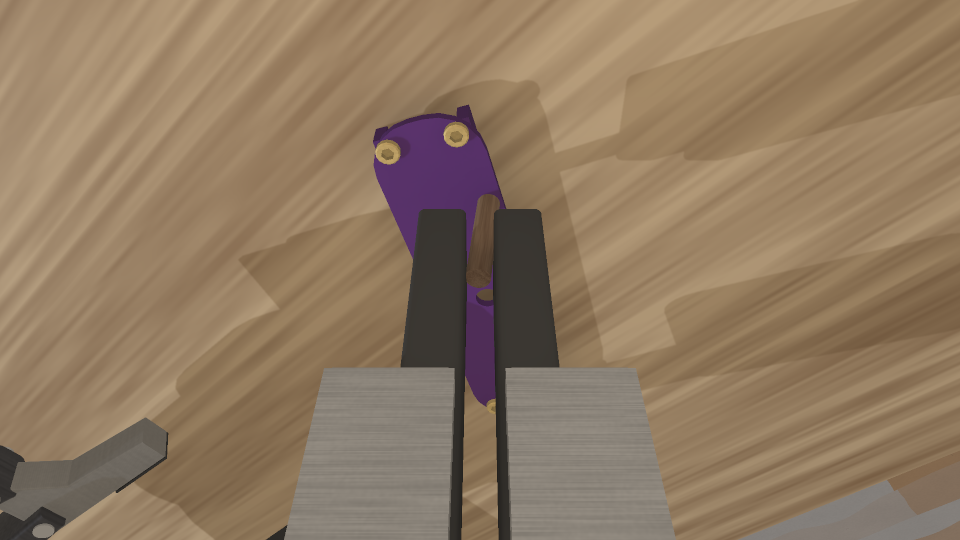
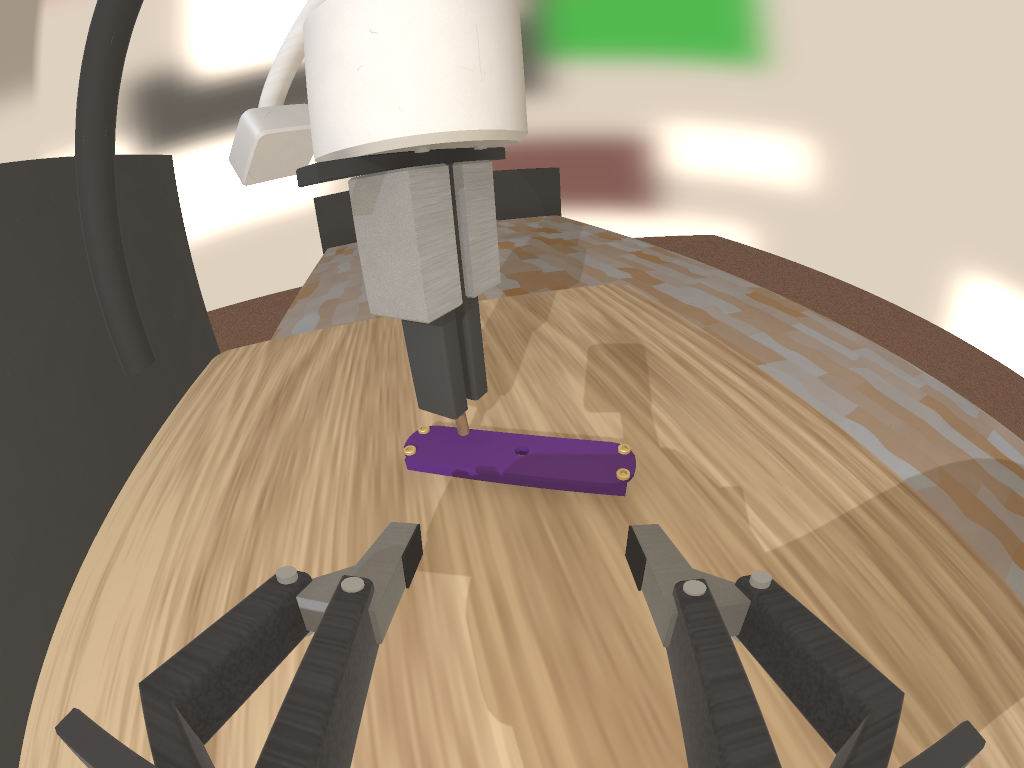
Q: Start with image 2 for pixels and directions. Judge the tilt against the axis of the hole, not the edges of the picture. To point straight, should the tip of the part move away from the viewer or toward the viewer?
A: toward
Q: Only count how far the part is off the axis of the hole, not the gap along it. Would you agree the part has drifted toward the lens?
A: No
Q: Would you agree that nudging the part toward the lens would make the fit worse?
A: No
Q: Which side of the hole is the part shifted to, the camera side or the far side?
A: The far side, 18.9 mm.
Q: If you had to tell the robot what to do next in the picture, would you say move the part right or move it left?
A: I'd say move it right.
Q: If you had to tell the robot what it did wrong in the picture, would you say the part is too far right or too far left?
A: I'd say it's too far left.
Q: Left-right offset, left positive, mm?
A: 26.1 mm
